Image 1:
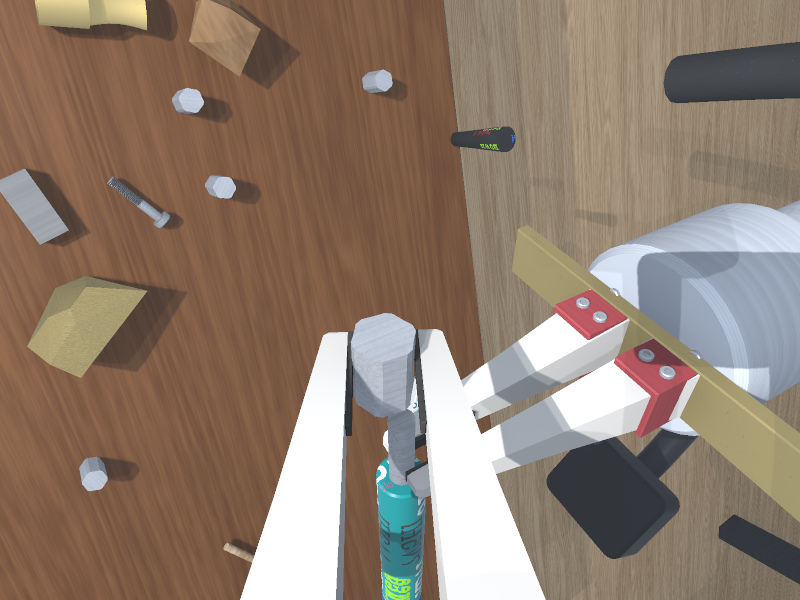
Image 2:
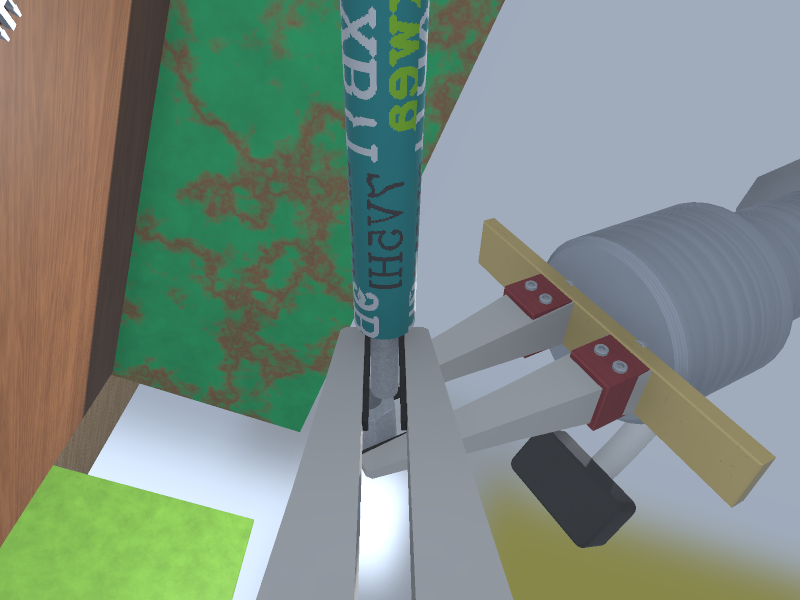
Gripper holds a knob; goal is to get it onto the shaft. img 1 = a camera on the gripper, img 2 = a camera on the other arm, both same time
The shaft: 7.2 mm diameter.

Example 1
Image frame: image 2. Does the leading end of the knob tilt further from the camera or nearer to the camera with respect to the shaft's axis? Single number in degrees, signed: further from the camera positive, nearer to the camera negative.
0
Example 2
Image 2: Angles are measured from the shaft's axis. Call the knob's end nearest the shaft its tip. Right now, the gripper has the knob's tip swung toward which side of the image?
Left
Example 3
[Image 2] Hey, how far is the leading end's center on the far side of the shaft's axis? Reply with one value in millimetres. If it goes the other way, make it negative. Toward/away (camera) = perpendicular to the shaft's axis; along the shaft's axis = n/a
+3
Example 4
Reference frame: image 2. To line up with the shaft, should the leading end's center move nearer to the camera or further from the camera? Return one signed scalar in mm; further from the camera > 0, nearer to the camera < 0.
-3
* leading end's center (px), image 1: (384, 392)
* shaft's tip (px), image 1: (401, 419)
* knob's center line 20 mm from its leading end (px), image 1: (383, 338)
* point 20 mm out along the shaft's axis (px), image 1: (401, 365)
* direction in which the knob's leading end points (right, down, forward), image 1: [-0.01, 0.73, 0.69]
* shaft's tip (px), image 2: (384, 388)
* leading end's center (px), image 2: (368, 398)
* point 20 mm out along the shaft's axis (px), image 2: (384, 434)
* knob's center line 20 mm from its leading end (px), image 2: (372, 441)
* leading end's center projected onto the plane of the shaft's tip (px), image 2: (368, 381)
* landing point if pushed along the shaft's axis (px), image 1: (384, 410)
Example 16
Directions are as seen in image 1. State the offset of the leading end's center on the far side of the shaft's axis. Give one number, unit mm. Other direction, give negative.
+3
